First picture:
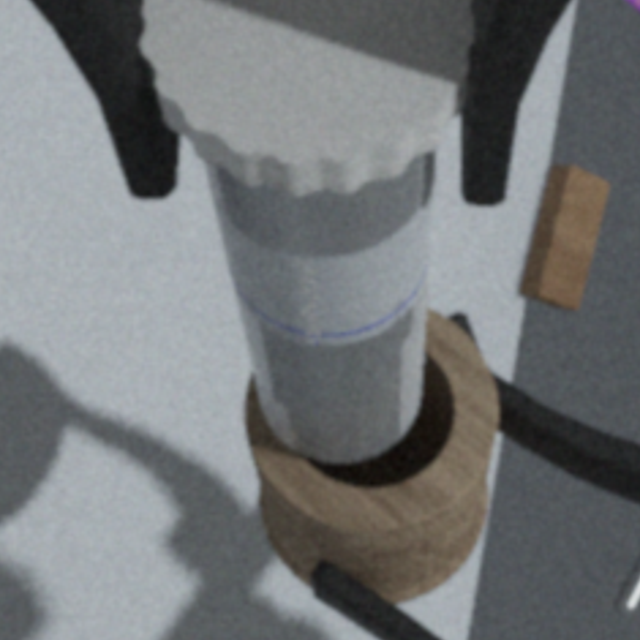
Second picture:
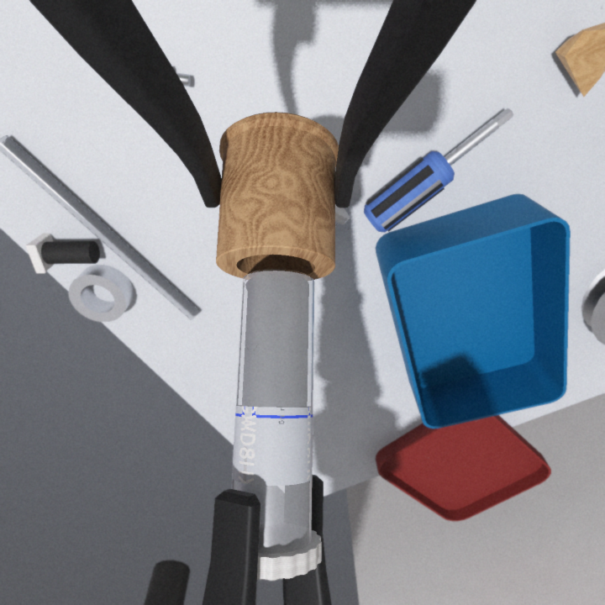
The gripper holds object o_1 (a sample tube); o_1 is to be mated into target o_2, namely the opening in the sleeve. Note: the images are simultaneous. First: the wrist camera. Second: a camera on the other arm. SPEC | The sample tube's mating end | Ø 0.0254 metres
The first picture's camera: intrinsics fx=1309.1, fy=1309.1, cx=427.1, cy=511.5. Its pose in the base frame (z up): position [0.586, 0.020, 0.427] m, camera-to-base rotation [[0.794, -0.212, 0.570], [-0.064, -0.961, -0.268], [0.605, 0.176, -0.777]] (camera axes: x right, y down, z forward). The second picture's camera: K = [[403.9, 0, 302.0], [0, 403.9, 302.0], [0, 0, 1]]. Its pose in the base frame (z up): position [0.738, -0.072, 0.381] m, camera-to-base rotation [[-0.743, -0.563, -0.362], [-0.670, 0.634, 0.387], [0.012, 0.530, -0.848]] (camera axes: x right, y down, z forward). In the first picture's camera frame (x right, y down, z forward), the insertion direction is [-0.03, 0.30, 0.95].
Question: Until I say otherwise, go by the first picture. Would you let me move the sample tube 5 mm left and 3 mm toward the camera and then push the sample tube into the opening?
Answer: Not yet. That move goes the wrong way. Shift the sample tube 5 mm right and 3 mm toward the camera. Then push it straight in.
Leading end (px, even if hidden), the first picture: (340, 389)
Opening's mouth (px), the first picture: (371, 408)
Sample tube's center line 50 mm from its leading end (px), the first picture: (327, 228)
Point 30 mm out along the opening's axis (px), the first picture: (368, 326)
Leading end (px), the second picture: (278, 278)
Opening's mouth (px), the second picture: (276, 267)
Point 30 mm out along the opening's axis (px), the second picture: (273, 354)
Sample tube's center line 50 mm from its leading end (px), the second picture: (274, 425)
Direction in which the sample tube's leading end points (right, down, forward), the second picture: [0.02, -0.97, 0.22]
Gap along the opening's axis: 2 mm
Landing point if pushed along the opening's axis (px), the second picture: (279, 272)
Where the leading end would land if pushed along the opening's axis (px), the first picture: (341, 395)
